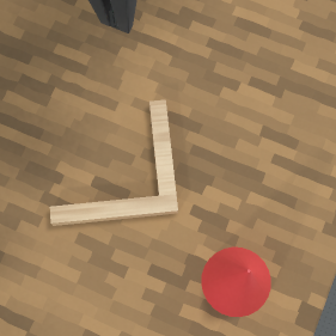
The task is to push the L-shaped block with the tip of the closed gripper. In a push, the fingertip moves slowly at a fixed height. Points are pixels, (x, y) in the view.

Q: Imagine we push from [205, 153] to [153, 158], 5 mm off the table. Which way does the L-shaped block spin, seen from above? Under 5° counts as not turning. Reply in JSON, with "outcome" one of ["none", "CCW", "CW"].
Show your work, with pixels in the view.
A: In the view, it goes mostly left.
The center of mass is at [136, 182].
The push's line passes above the center of mass.
Pushing left, above the center of mass, turns it counterclockwise.
Answer: {"outcome": "CCW"}
